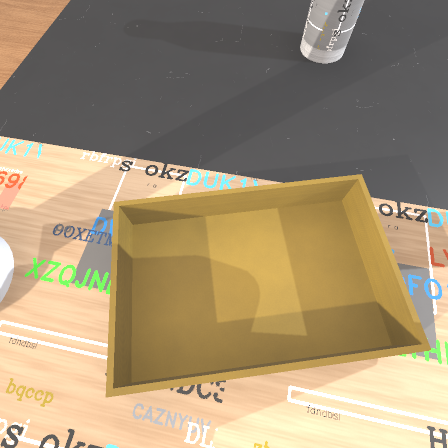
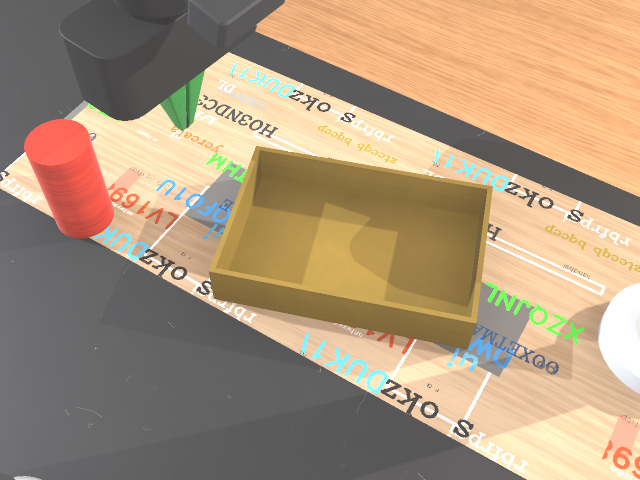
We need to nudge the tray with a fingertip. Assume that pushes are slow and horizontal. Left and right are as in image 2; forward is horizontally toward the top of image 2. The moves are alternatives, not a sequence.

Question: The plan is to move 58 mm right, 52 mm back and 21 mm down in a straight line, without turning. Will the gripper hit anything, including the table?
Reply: Yes

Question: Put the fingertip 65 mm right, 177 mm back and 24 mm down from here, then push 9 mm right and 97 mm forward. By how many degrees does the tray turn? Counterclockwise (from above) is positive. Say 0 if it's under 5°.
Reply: -30

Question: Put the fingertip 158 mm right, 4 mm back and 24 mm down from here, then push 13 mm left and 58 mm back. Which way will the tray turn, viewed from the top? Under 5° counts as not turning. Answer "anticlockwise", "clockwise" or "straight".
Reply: straight

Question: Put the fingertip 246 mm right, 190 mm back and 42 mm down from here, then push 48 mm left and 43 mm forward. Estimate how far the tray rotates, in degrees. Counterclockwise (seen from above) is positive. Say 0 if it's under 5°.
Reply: 0

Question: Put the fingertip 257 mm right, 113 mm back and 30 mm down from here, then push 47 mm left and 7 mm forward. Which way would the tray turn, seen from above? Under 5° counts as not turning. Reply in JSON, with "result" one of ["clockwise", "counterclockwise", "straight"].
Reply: {"result": "straight"}

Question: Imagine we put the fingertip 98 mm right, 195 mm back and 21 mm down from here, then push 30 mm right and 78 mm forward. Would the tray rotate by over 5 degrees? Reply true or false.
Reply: false

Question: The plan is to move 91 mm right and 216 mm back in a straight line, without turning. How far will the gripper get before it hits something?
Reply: All the way

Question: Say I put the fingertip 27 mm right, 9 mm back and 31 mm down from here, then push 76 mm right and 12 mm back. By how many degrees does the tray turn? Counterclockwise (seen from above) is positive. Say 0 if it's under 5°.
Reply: -16

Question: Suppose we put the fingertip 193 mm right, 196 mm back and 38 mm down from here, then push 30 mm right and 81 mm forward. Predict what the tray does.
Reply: It slides, and turns counterclockwise by about 30° (seen from above).

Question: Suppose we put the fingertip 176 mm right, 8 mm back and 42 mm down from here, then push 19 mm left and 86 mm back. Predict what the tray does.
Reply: It slides, and turns clockwise by about 20° (seen from above).

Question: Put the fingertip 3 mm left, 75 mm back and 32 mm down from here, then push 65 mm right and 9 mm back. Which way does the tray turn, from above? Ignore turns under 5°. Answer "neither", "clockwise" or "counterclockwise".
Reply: neither

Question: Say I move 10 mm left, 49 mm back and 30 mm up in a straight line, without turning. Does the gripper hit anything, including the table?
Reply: No
